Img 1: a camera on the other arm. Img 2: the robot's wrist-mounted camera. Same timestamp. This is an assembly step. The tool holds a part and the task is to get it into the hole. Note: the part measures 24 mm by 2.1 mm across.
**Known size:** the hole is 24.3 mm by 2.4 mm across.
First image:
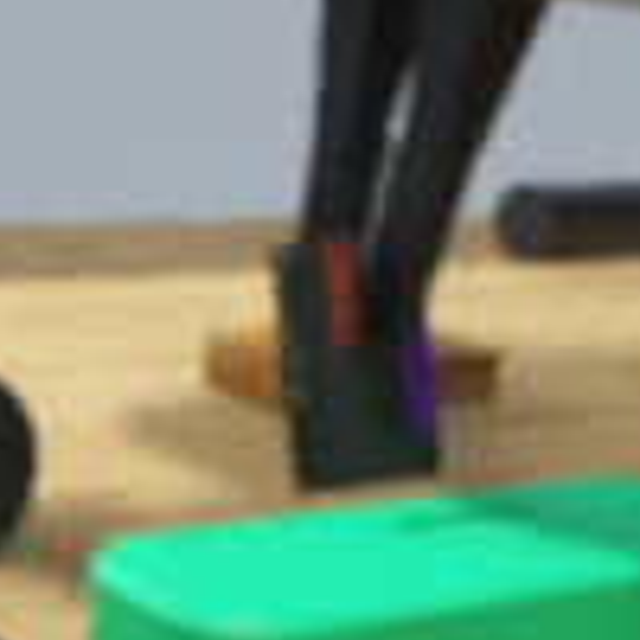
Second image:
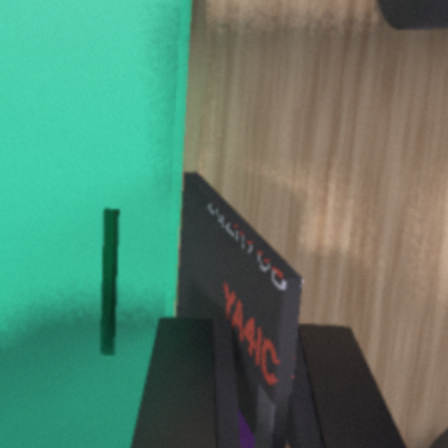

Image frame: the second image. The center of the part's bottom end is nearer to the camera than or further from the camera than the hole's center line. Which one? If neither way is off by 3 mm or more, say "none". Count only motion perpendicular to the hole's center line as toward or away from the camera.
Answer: Nearer

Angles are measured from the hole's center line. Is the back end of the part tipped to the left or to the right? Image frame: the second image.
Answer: right

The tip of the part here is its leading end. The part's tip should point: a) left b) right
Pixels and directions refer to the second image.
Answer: b
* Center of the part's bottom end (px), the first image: (370, 486)
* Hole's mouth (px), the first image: (465, 517)
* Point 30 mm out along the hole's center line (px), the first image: (495, 290)
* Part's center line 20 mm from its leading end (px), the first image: (355, 334)
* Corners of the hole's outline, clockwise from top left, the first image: (389, 524), (526, 505), (538, 511), (401, 530)
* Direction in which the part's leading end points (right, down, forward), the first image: [0.10, 0.99, 0.14]
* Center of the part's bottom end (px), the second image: (185, 249)
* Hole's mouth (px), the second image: (109, 283)
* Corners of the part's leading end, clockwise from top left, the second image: (183, 171), (196, 170), (188, 322), (175, 324)
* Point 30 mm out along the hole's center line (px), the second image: (66, 435)
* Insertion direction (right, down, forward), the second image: [0.00, -0.19, 0.98]
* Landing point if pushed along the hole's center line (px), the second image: (185, 244)
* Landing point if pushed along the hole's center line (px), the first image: (369, 498)
